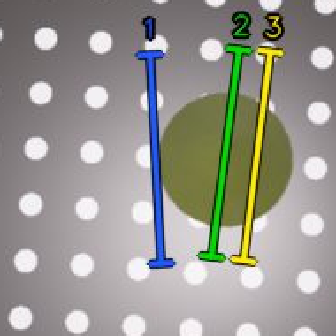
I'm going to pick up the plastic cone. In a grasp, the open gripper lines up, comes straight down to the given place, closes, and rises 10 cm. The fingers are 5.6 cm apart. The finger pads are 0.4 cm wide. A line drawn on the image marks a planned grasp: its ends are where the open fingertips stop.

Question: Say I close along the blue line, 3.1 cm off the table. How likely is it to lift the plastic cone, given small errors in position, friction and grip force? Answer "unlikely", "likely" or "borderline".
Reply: unlikely
